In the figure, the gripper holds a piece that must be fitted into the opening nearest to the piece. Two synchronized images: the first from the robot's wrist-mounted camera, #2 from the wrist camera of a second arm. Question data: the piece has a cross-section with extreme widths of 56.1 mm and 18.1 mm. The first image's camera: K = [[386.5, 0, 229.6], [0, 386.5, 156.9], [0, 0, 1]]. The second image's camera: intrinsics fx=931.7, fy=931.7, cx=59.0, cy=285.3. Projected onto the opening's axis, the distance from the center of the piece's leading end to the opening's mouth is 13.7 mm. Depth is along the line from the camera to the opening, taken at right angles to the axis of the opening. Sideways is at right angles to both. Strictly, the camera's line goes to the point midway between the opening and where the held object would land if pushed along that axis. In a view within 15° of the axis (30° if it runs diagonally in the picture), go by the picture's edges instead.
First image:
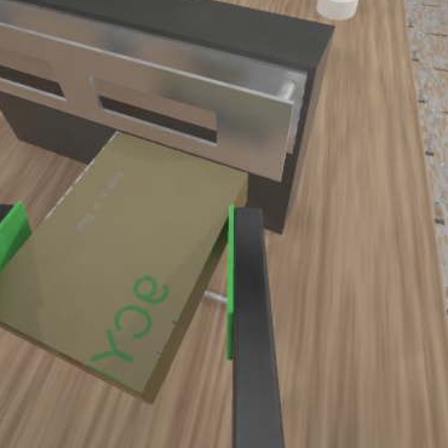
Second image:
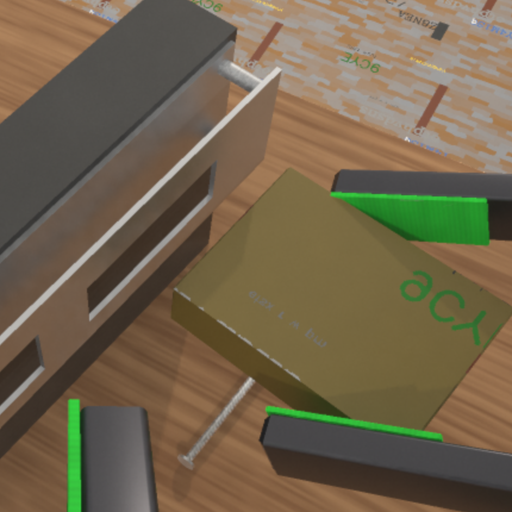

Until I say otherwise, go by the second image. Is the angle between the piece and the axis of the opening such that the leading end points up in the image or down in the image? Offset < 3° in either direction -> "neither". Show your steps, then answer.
Leading end at (229, 241)
50 mm back along its center line: (371, 338)
If it were straight, that would be at (371, 337)
The difference has a component of 0.5 px down in the image
At about 3.57 px/mm, that's 0.5 / 3.57 = 0.1 mm
Its tail end leans asin(0.1 / 50) = 0° that way
Answer: neither
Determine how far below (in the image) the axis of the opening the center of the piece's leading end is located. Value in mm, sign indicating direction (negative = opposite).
-12.5
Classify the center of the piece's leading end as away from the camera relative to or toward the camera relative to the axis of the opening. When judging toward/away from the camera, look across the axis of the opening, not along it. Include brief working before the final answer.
The second image: leading end at (229, 241), opening at (153, 240)
The first image: leading end at (182, 165), opening at (152, 111)
Let g be the gap along the axis, d the offset away from the second image's camera, and s the offset downward in the second image
s ≈ -12.5 mm
In the second image it looks 18.9 mm out along the axis: 0.94 g + 0.33 d + 0.01 s = 18.9
In the first image it looks 22.0 mm across the axis (right is positive): 0.88 d - 0.47 s = 22.0
Solving: g = 13.8 mm, d = 18.3 mm
Answer: away
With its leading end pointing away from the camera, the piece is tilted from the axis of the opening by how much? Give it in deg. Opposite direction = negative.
-1
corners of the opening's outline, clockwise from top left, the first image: (88, 75), (215, 112), (217, 147), (100, 110)
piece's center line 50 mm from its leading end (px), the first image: (112, 276)
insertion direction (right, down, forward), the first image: [0.39, -0.71, 0.59]
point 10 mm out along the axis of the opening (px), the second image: (180, 259)
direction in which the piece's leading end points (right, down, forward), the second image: [-0.74, -0.57, 0.37]
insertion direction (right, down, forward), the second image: [-0.73, -0.56, 0.38]
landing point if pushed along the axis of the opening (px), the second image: (193, 217)
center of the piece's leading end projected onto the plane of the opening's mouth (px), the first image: (197, 141)
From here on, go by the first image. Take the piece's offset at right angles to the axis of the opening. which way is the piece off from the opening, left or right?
right
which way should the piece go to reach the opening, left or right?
left
